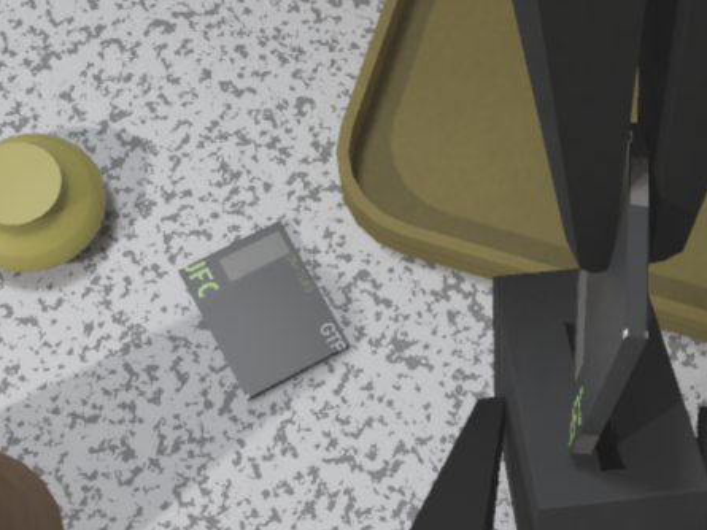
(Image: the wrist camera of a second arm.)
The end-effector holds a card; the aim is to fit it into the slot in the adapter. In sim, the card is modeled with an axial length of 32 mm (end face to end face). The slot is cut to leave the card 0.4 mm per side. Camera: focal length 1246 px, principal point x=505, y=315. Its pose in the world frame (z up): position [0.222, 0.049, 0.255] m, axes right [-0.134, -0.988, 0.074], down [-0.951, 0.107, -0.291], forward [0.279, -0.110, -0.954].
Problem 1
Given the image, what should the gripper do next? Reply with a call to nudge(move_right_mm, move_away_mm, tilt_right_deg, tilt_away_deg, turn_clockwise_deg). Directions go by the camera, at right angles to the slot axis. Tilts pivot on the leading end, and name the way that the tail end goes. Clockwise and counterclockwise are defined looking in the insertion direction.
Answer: nudge(1.6, 1.0, -8, 19, -11)
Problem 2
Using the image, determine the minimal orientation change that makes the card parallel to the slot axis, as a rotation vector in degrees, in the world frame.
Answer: [-3, 20, 2]
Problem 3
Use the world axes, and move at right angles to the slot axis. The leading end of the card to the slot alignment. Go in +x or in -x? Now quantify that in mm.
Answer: +x, 0.5 mm
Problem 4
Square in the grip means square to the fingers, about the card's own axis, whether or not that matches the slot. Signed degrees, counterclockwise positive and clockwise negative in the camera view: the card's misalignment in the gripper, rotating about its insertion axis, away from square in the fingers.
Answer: -17°
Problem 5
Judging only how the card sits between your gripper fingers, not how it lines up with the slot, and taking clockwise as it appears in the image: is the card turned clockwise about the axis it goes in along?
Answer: Yes
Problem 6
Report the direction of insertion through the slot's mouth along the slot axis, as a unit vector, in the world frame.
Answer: [-0.50, 0.00, -0.87]
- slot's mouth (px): x=593, y=391
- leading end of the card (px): x=582, y=364
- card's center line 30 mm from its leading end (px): x=634, y=235
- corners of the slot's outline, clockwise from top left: x=563, y=322, x=586, y=319, x=626, y=468, x=601, y=471
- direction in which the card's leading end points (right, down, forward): [-0.11, 0.45, 0.89]
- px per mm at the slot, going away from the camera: 6.0
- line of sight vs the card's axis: 27°
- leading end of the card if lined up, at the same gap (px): x=595, y=359
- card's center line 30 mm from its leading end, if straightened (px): x=593, y=157
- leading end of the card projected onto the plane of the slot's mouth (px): x=580, y=396
